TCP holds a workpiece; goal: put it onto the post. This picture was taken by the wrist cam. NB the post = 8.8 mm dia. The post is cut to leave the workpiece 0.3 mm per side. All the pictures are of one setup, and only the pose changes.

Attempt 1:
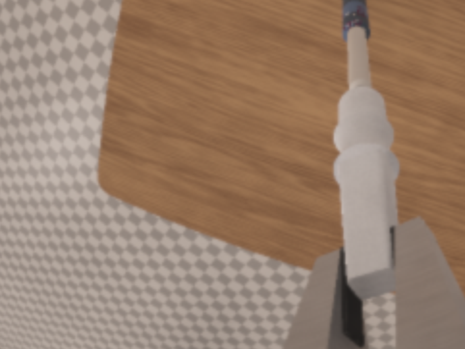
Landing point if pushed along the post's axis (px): [360, 91]

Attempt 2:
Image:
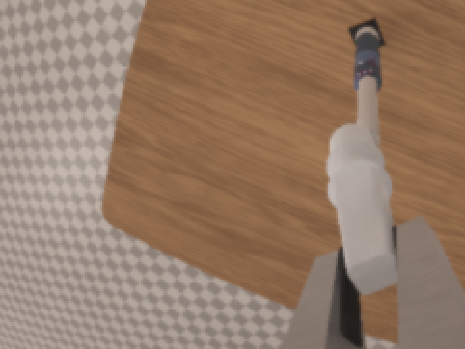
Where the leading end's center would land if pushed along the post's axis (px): [352, 142]

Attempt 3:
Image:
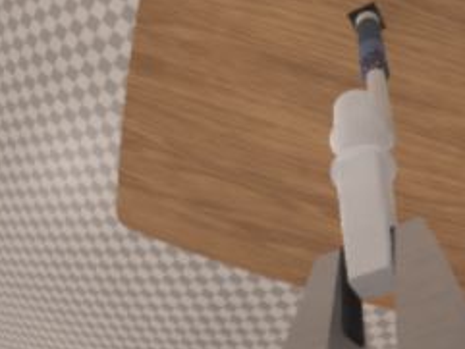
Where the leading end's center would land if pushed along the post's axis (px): [356, 108]

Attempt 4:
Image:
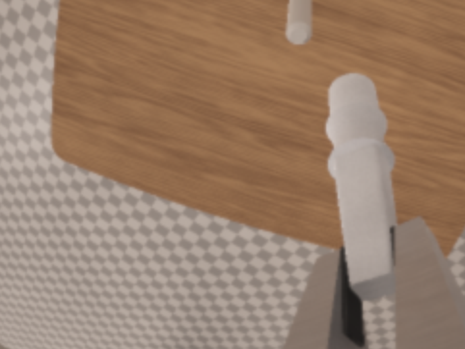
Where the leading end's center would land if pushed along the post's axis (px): [351, 85]

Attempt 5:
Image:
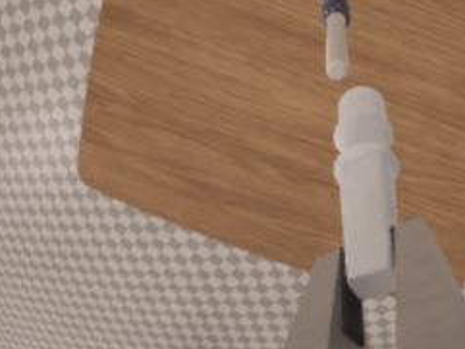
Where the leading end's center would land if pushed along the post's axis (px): [359, 88]
